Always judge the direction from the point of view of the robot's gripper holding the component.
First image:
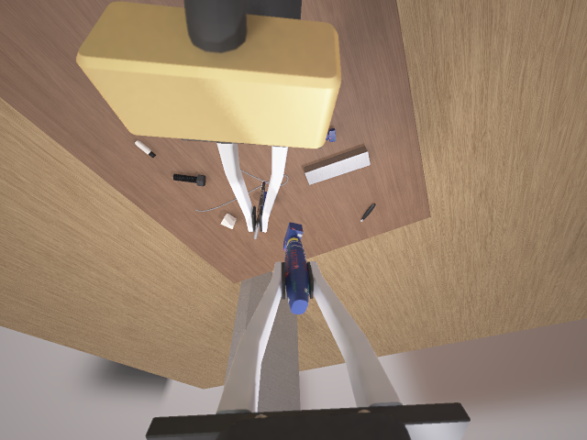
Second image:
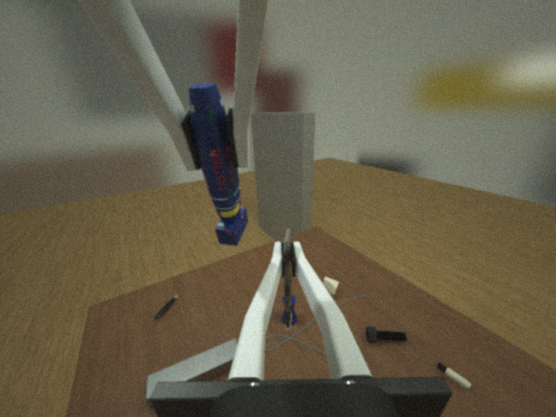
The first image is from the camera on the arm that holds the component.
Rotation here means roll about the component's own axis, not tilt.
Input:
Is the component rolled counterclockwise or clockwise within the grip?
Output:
Clockwise
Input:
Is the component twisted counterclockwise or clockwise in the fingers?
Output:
Clockwise
